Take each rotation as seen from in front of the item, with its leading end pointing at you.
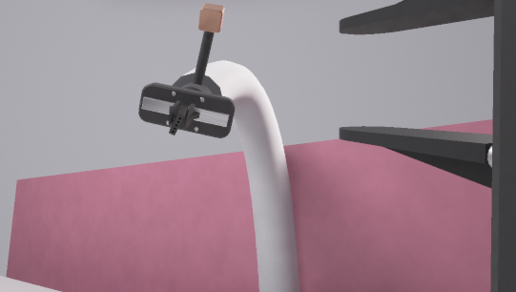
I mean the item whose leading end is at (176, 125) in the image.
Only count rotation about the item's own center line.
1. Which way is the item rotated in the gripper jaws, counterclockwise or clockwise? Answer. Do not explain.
Clockwise
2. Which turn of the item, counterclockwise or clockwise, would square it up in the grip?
Counterclockwise
